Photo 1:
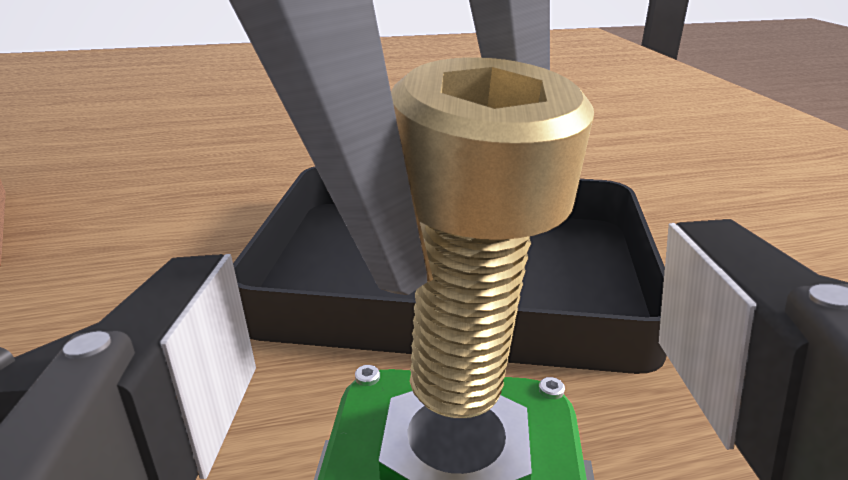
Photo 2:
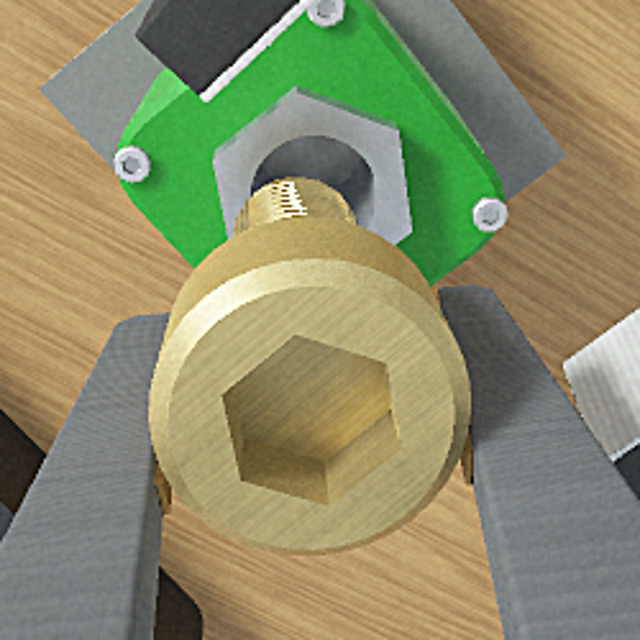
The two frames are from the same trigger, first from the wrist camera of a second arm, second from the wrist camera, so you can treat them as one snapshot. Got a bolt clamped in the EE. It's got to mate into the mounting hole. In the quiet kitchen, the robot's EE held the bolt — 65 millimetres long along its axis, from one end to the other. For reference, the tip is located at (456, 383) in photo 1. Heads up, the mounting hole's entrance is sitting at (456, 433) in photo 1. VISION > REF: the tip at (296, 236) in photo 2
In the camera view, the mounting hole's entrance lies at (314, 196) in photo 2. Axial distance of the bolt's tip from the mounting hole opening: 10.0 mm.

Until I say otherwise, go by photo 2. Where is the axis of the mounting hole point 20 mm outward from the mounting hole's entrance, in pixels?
(317, 239)

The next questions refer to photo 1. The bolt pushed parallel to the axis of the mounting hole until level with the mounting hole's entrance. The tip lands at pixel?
(454, 417)

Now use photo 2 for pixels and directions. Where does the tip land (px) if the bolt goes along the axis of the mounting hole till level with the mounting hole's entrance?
(295, 215)

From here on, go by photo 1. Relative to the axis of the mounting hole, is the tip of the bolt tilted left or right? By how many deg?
Left, 3.3 degrees

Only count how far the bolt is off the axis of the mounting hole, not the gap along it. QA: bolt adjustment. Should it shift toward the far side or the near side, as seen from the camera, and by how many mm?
Near side, 4 mm

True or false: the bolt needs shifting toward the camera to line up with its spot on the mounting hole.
True

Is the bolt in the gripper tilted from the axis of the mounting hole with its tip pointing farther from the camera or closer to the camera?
Farther

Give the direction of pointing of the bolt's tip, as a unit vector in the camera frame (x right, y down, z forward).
[-0.06, 0.82, 0.56]

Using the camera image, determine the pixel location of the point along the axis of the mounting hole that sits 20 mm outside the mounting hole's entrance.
(459, 361)

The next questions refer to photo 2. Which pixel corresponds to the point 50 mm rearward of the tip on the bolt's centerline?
(307, 360)

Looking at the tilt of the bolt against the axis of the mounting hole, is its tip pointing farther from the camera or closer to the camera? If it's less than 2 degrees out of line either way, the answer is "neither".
Farther

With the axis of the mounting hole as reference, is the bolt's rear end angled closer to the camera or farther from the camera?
Closer
